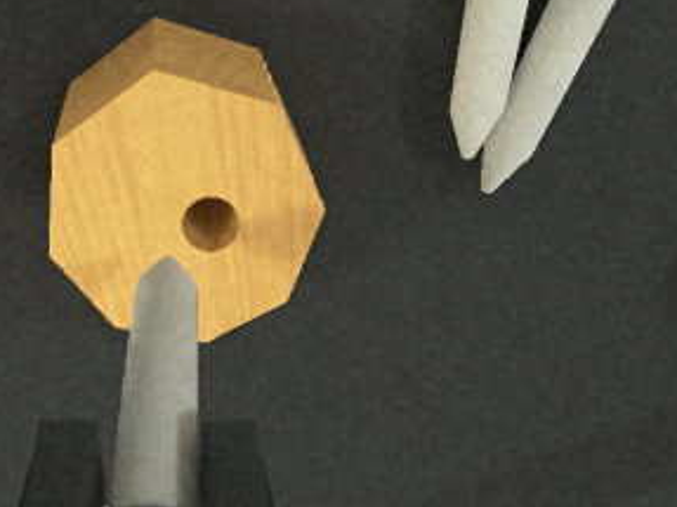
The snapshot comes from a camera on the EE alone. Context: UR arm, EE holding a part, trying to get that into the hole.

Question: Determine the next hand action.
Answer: Swing the part's tail end 3° right, pivoting on its tip. Shift the part 11.9 mm right and 0.9 mm closer to the camera. Then guide it straight in.
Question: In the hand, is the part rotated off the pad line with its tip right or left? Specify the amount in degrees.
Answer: 3° right
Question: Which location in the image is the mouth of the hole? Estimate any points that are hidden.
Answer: (210, 225)
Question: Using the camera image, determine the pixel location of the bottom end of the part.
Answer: (168, 262)
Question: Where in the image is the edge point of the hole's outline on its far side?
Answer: (211, 251)
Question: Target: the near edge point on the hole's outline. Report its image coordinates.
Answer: (209, 196)
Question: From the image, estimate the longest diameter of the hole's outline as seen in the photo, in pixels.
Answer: 58
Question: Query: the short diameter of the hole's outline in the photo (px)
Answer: 55
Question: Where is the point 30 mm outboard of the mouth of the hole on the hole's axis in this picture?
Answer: (217, 288)
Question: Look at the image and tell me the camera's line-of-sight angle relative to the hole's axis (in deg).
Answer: 28
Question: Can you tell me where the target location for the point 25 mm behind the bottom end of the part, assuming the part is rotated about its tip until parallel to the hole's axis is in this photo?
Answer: (169, 321)
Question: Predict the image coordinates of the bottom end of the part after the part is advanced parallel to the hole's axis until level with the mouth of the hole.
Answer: (168, 230)
